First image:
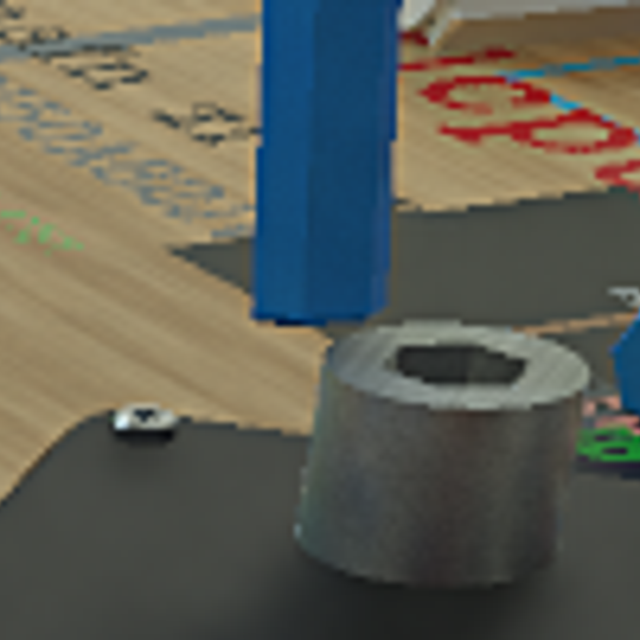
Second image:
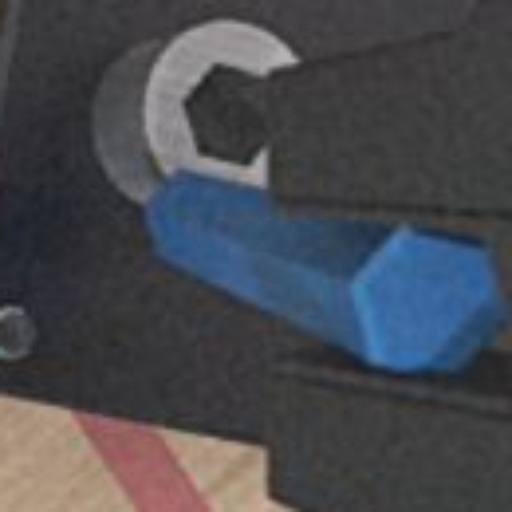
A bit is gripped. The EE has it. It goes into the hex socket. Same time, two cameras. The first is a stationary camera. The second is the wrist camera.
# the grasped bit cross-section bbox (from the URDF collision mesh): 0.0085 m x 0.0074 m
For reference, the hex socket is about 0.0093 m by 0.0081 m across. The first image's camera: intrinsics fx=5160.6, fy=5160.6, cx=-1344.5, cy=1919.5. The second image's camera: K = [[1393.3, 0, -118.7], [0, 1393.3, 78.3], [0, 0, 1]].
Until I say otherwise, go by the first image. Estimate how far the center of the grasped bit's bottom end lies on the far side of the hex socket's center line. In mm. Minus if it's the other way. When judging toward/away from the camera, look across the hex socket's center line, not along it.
4.2
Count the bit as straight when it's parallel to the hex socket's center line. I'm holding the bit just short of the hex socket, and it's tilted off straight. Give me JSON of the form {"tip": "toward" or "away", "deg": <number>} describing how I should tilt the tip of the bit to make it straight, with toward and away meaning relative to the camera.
{"tip": "away", "deg": 11}
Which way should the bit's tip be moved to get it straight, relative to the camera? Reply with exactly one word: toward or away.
away
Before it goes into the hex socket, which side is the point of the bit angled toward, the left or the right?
It's angled toward the right.
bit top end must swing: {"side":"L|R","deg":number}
{"side":"R","deg":7}
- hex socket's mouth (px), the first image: [455, 365]
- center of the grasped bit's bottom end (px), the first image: [318, 318]
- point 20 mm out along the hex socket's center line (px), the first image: [513, 32]
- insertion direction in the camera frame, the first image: [0.03, 0.82, 0.58]
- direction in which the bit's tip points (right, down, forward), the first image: [0.08, 0.92, 0.39]
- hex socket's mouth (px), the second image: [231, 114]
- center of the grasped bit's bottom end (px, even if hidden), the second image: [191, 216]
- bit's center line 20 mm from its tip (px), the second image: [274, 246]
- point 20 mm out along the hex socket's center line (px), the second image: [370, 90]
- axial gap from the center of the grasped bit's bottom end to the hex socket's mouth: 0.9 mm
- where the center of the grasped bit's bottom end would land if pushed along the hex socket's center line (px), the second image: [186, 216]
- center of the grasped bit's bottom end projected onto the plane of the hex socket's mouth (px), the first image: [316, 333]
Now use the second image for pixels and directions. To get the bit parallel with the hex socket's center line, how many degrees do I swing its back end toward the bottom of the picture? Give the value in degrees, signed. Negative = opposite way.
-5
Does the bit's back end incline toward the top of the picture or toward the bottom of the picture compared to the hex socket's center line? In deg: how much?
5° down
